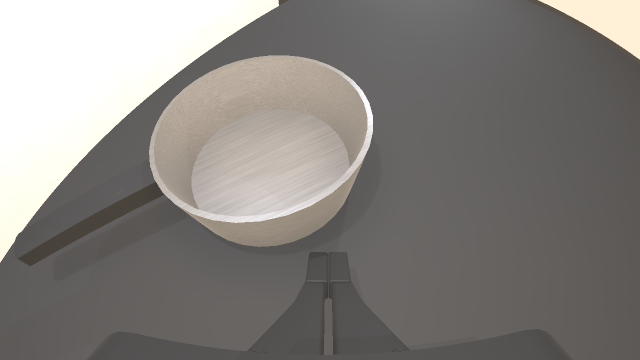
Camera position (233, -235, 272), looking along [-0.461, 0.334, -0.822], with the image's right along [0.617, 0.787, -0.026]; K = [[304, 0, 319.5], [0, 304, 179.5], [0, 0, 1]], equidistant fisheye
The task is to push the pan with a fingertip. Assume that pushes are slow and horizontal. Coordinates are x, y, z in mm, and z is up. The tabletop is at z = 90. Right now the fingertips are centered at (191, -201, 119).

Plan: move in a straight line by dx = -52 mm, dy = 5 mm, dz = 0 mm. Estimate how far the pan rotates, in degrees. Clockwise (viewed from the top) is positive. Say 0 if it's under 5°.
0

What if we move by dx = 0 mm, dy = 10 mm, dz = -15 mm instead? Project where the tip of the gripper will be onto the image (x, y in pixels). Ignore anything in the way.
(341, 258)

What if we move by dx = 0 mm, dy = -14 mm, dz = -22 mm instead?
(309, 286)

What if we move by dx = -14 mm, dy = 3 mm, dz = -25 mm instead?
(317, 255)
